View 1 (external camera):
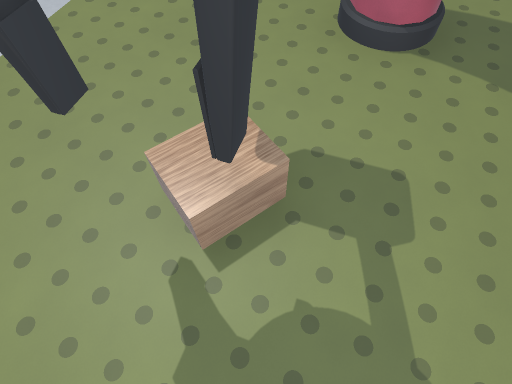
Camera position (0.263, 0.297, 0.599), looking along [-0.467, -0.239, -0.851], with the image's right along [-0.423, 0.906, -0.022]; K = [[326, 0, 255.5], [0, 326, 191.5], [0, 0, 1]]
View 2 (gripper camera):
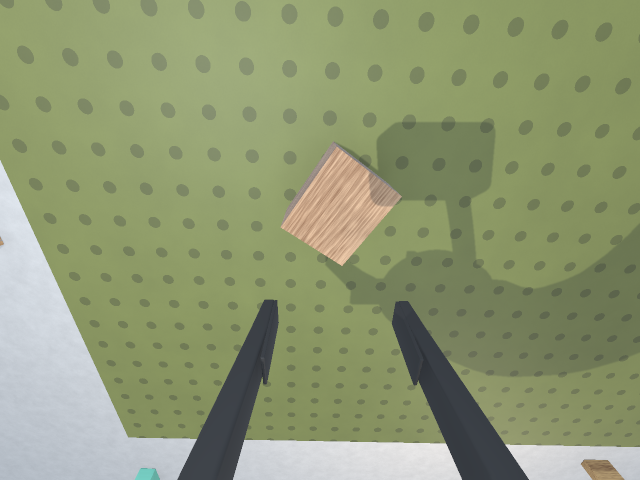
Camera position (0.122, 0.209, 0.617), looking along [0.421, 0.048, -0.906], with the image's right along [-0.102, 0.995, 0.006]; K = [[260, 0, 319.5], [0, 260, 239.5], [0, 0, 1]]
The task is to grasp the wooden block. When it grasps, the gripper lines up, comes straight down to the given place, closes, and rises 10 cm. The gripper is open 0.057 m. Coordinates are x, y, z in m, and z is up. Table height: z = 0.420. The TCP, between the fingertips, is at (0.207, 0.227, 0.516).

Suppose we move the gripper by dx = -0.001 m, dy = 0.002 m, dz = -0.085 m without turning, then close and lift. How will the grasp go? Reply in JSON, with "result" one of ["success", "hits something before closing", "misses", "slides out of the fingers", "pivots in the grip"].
{"result": "slides out of the fingers"}

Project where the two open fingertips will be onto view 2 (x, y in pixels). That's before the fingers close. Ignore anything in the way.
(295, 238) and (367, 239)

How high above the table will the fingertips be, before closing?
0.011 m
